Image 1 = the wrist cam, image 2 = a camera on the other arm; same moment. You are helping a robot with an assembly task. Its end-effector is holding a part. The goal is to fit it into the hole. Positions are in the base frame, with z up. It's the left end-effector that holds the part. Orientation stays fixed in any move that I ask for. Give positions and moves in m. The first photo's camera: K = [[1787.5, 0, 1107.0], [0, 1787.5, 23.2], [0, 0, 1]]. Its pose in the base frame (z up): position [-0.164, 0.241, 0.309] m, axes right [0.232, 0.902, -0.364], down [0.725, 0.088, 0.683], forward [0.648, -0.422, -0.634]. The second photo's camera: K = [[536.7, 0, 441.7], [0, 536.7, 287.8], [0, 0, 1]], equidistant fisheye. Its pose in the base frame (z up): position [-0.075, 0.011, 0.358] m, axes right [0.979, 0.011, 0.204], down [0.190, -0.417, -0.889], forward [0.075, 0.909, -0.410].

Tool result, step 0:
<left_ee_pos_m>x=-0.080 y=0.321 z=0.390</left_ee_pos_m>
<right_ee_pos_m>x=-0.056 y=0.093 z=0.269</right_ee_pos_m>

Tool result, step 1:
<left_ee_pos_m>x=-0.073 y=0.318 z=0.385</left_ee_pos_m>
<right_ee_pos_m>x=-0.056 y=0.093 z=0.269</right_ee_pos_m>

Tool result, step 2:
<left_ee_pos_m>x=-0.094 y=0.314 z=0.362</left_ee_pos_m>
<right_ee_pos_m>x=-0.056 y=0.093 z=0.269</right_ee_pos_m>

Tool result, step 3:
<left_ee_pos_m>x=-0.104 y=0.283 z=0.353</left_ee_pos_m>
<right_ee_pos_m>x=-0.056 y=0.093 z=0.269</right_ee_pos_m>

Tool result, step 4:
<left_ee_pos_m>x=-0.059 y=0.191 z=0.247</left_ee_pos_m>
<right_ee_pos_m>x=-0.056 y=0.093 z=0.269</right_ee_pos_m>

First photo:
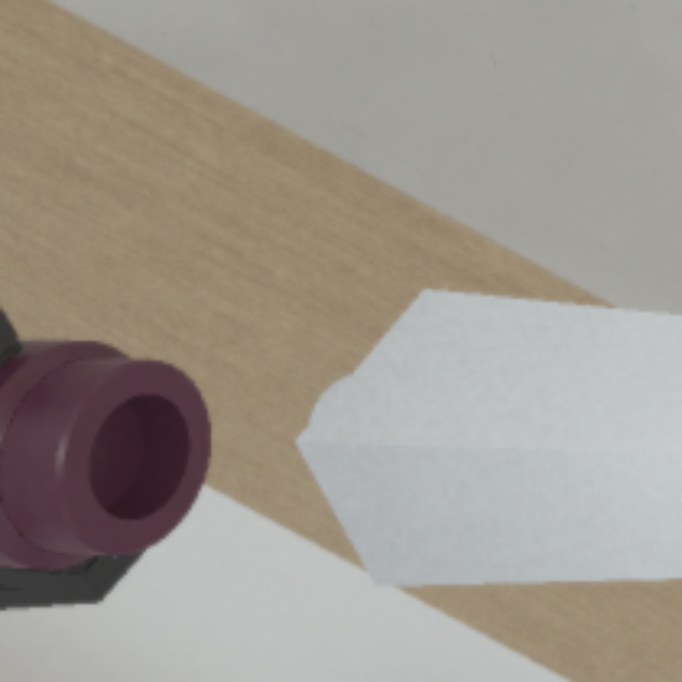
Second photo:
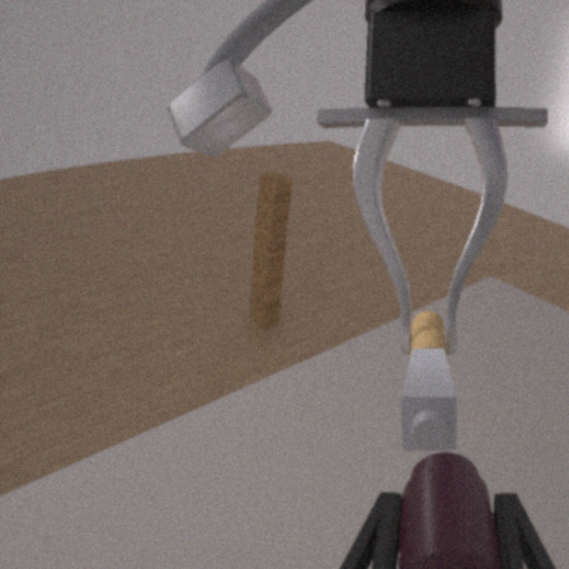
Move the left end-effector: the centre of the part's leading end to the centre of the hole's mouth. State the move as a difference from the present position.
x=0.004 y=-0.023 z=0.005
